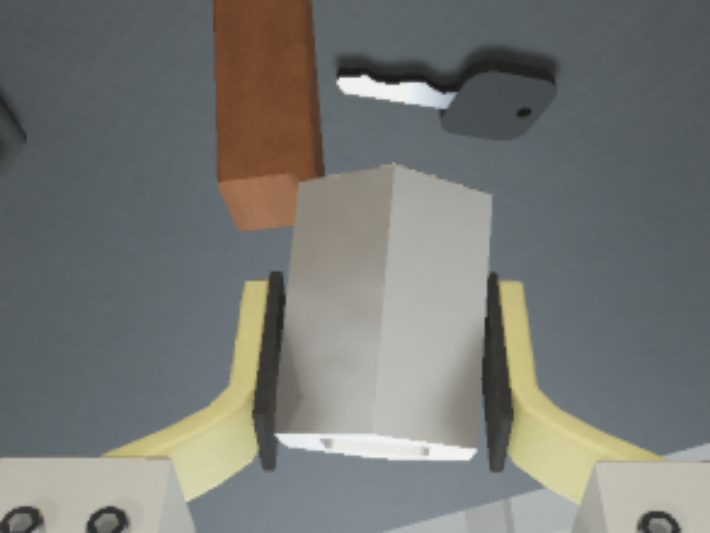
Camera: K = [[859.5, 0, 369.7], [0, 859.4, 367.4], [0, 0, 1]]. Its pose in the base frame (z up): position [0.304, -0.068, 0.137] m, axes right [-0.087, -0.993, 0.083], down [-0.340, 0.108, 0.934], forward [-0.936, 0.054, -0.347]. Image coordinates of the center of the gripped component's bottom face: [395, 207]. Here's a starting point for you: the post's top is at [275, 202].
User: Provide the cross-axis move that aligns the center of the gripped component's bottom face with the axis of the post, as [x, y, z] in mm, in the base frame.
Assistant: [-1.5, 15.8, 0.0]
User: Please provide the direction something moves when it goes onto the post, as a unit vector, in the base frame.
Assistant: [0.00, 0.00, -1.00]
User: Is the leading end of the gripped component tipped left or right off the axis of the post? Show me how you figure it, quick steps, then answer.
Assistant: Leading end at [395, 207]
30 mm back along its center line: [376, 439]
If it were straight, that would be at [419, 431]
The difference has a component of 41.5 px left
At about 8.39 px/mm, that's 41.5 / 8.39 = 4.9 mm
Its back end leans asin(4.9 / 30) = 9° that way, so its leading end points right
=> right
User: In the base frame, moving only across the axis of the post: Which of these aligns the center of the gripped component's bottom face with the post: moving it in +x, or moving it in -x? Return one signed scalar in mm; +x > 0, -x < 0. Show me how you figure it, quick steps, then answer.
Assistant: Move right ≈ -15.6 mm, along [-0.09, -1.00, 0.00]
Move away from the camera ≈ 2.9 mm, along [-1.00, 0.09, 0.00]
x: -15.6 × -0.09 + 2.9 × -1.0 = -1.5 mm
=> -1.5
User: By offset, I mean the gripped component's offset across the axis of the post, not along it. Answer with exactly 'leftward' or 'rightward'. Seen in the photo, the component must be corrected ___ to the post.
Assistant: leftward
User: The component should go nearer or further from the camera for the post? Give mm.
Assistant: Further, 2.9 mm.
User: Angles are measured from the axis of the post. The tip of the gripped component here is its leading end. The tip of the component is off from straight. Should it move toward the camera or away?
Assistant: away
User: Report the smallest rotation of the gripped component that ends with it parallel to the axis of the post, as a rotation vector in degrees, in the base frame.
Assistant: [10, 8, 0]
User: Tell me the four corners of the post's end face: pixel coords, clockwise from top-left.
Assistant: [215, 182], [315, 170], [328, 220], [239, 231]
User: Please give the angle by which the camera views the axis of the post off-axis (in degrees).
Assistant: 58°
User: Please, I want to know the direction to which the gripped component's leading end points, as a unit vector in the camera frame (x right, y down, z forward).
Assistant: [0.08, -0.98, 0.19]
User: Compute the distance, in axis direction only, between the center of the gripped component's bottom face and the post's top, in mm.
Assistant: 3.8 mm
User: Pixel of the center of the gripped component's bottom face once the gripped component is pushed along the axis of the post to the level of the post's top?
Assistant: [392, 182]
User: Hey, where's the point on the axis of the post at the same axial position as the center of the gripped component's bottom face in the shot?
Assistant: [276, 227]
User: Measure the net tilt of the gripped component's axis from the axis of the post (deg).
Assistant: 13°
